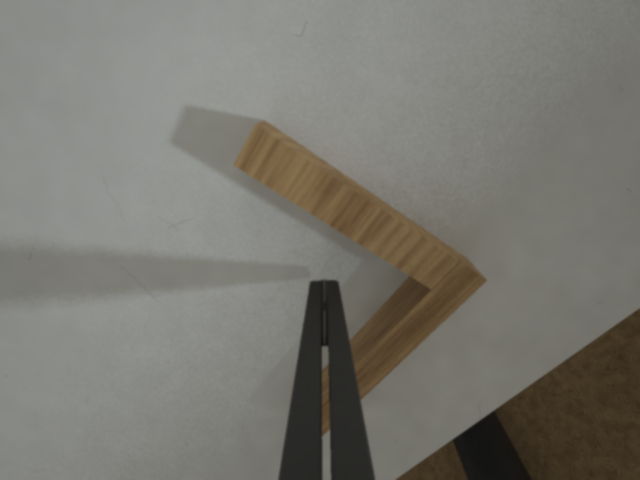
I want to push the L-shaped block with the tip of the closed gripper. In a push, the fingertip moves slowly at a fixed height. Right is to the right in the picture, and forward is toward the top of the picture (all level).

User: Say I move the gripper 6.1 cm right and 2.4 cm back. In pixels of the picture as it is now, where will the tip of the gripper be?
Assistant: (427, 319)

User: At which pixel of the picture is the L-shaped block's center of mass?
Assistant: (364, 300)

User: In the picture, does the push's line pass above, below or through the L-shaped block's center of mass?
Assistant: Through it

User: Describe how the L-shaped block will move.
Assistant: It slides along with almost no turn.
